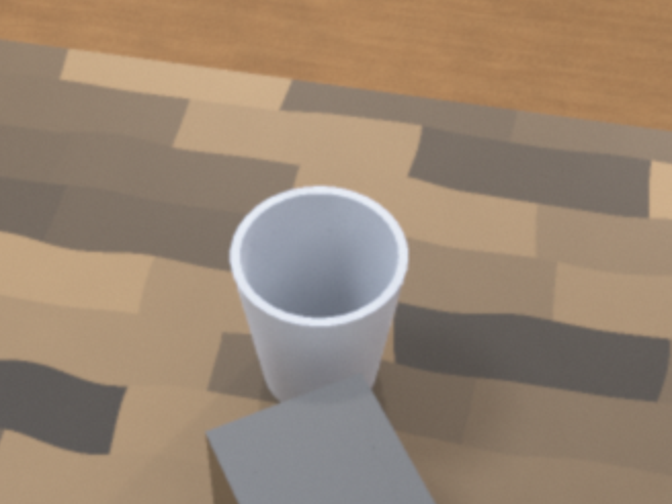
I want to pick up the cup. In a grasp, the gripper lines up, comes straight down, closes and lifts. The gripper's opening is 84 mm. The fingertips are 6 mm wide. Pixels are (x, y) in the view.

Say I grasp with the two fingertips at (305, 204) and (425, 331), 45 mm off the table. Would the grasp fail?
Yes.
